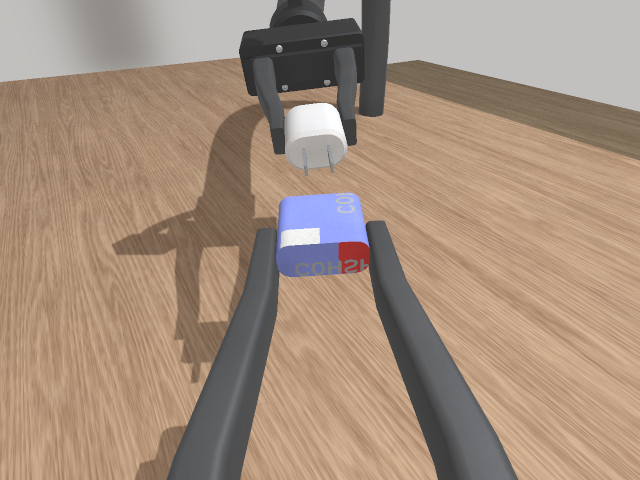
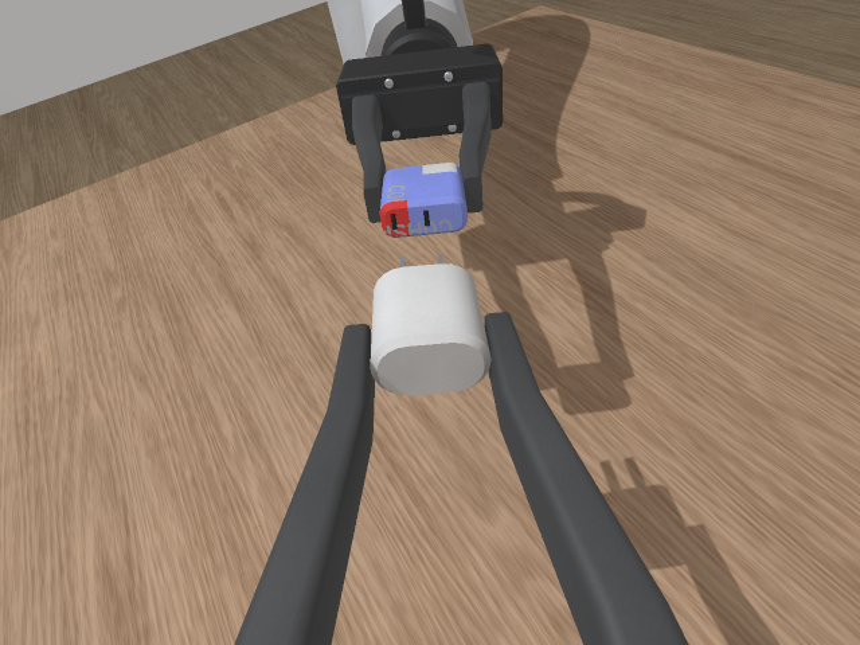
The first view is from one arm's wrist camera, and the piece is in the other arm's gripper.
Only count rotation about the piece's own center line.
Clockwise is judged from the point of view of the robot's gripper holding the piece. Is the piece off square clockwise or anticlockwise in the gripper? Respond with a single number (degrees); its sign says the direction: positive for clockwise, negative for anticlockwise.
0
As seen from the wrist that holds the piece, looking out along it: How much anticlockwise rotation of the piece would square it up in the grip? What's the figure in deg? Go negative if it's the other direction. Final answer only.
0
